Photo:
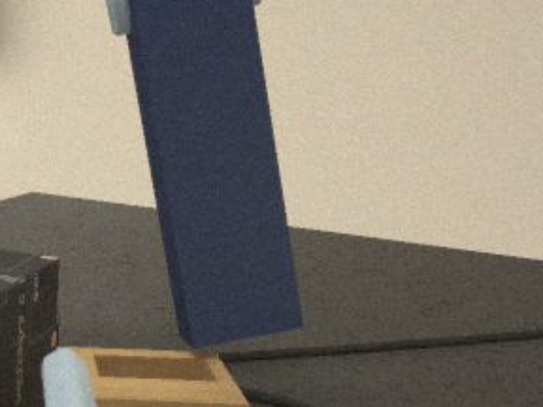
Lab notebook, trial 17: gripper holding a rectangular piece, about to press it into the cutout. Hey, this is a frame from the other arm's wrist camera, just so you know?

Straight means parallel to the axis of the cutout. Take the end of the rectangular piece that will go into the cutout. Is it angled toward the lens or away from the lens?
Toward the lens

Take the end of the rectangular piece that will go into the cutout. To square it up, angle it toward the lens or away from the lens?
Away from the lens

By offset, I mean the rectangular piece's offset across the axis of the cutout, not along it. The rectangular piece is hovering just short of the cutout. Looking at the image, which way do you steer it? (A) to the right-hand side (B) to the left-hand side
B

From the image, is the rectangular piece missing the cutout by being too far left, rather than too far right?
No

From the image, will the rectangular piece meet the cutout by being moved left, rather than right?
Yes

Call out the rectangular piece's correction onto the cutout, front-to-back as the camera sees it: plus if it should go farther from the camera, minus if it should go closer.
-25 mm

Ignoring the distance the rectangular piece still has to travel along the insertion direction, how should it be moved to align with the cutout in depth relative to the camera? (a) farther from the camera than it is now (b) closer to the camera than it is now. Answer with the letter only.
b

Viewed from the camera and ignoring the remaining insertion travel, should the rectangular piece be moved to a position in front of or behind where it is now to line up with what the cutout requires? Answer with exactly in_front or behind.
in_front

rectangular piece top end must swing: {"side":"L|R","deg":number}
{"side":"R","deg":14}
